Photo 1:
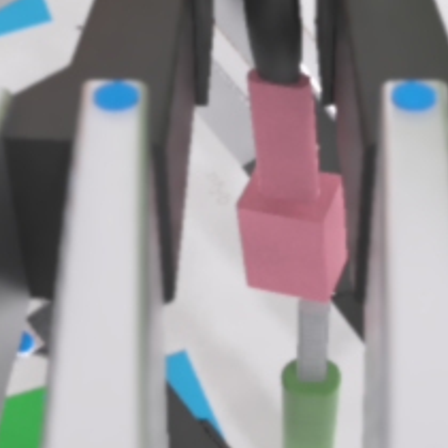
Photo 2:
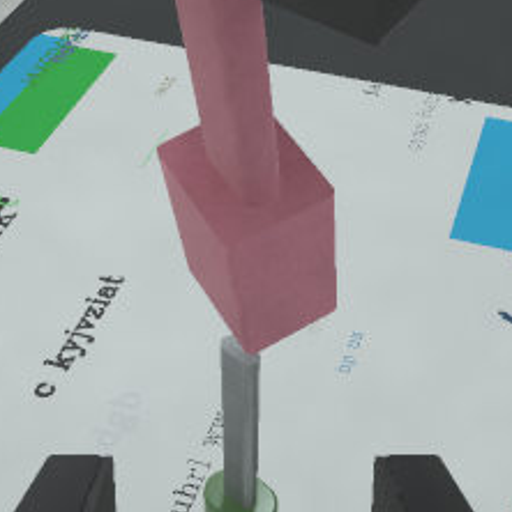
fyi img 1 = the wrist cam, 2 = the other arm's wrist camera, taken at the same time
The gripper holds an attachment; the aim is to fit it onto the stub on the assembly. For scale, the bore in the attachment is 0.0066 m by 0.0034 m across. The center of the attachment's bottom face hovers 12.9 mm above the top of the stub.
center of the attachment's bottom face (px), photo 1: (297, 272)
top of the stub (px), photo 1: (314, 304)
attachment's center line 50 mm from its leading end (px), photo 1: (275, 44)
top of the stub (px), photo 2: (240, 349)
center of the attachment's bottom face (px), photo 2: (261, 287)
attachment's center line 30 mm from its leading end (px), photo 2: (230, 89)
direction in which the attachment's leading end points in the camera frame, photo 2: [0.10, 0.45, 0.88]
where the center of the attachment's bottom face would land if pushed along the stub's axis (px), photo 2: (259, 361)
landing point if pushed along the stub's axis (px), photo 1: (296, 305)
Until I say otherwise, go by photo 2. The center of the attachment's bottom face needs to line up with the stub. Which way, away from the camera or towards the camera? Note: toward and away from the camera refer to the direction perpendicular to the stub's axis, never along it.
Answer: away
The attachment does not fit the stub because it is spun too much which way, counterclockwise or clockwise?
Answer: clockwise
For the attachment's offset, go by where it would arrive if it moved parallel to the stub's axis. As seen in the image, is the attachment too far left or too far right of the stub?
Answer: Too far right
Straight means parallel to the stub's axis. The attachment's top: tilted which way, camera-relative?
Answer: Toward the camera.
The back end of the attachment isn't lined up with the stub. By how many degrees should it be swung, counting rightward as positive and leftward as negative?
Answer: +6°
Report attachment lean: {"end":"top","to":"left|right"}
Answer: {"end":"top","to":"left"}
